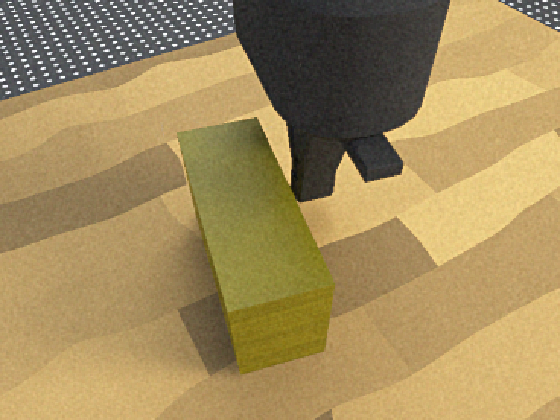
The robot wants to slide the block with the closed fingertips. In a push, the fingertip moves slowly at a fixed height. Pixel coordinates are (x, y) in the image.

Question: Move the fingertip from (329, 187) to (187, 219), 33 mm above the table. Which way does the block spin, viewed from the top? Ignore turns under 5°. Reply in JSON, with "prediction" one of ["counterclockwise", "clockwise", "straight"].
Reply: {"prediction": "counterclockwise"}

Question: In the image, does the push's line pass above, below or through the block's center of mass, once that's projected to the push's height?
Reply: Above it
